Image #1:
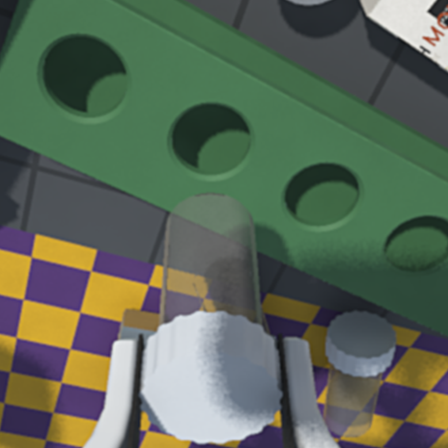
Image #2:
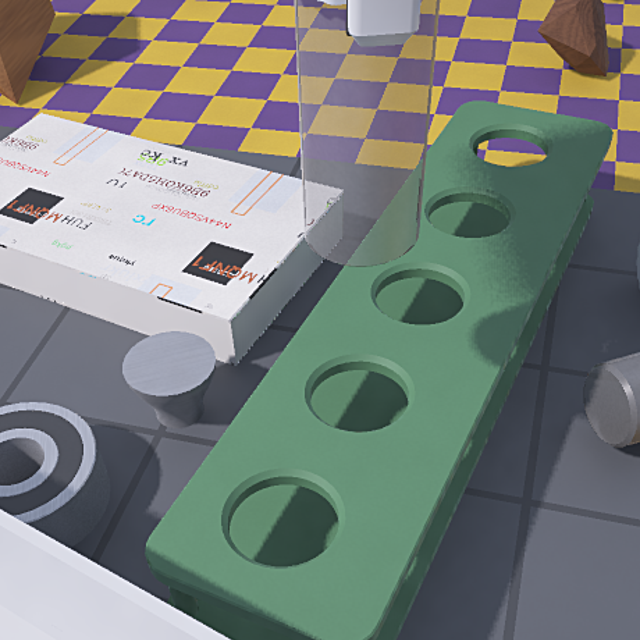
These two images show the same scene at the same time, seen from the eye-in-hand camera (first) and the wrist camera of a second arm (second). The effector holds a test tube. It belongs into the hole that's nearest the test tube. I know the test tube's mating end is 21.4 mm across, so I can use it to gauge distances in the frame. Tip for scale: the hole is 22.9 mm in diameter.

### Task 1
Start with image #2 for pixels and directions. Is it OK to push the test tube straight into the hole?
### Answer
Yes. It's lined up and straight, so push it straight in.

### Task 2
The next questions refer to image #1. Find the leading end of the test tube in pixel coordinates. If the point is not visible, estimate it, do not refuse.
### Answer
[210, 227]

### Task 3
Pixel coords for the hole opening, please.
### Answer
[211, 143]

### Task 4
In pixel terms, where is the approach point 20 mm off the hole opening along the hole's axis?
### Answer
[211, 181]

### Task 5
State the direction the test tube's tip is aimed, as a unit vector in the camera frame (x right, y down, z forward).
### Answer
[0.01, -0.69, 0.72]

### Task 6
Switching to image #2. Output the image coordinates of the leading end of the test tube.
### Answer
[361, 235]

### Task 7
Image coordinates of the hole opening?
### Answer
[359, 391]

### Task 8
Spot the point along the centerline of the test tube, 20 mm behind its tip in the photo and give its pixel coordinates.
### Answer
[363, 131]

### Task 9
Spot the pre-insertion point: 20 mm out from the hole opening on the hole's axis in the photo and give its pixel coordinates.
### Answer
[361, 323]

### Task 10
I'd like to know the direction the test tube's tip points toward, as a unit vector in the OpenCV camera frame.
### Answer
[0.05, 0.61, 0.79]

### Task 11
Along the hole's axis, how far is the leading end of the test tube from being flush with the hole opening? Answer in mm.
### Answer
41 mm

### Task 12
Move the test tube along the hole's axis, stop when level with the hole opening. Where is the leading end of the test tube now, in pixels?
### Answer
[357, 392]

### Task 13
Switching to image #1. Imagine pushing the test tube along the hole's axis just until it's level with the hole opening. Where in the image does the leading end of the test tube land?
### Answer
[209, 142]

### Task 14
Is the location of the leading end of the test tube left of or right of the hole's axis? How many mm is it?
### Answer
0 mm
